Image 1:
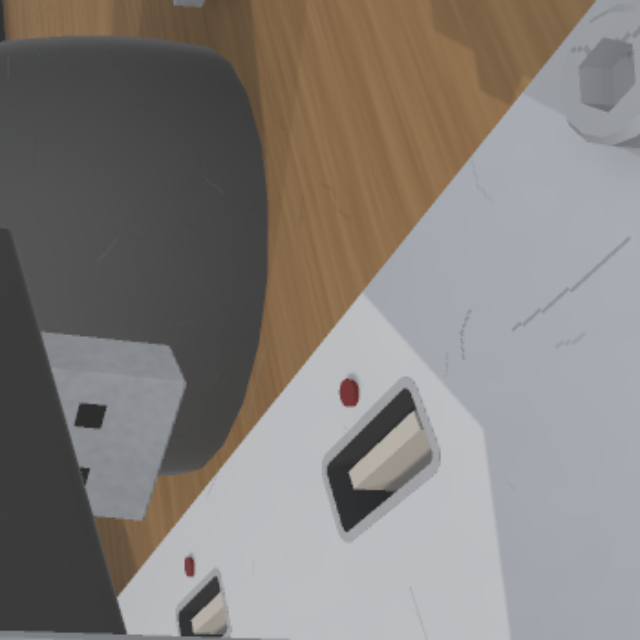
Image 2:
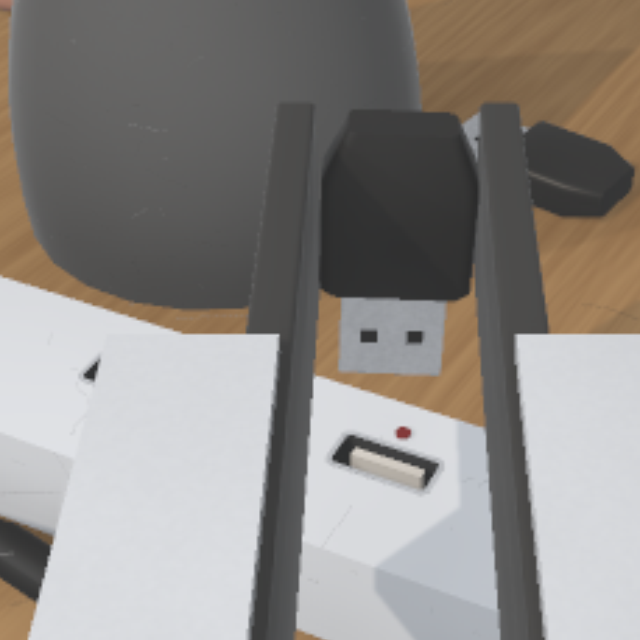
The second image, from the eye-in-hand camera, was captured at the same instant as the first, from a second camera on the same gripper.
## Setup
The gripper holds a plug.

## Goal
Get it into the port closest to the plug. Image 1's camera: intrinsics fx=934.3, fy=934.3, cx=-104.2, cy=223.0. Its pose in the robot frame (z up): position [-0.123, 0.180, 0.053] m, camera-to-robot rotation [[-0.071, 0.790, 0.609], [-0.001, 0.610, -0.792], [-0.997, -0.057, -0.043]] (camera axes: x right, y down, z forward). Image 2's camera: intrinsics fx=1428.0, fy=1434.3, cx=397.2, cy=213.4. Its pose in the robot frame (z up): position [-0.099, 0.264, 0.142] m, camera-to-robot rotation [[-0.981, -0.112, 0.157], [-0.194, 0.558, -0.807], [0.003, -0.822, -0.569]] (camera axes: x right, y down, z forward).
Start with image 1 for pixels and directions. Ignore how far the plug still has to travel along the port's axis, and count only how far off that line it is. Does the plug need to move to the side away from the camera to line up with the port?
No

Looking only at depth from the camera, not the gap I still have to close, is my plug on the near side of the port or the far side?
It's on the far side.

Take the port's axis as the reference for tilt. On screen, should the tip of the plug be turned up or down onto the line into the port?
up

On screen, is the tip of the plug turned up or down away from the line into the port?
down

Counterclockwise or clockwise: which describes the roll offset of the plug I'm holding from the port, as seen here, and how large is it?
Counterclockwise, 25°.

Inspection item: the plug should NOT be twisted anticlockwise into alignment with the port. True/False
True

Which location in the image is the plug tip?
(157, 434)

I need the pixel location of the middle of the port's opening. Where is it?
(374, 463)

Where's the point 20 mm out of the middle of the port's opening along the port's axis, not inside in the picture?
(87, 449)

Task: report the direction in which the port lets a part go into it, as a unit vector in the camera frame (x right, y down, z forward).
[1.00, 0.06, 0.04]

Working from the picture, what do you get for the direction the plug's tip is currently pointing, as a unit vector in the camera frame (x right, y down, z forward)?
[0.99, 0.11, 0.04]

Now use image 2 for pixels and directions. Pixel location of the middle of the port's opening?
(385, 462)

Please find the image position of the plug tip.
(389, 363)

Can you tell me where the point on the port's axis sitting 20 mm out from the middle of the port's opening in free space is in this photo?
(384, 336)

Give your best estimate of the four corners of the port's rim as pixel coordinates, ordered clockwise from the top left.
(348, 433), (440, 463), (423, 491), (329, 460)

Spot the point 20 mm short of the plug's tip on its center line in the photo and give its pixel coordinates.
(397, 222)

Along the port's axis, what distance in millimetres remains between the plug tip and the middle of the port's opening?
15 mm

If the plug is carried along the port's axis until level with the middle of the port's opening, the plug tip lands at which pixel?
(389, 454)

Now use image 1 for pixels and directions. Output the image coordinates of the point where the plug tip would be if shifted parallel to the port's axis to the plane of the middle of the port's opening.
(368, 444)

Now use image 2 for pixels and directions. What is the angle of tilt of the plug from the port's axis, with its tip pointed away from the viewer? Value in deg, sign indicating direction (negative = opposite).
-1

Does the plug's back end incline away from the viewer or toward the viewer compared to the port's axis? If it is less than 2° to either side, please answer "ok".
ok
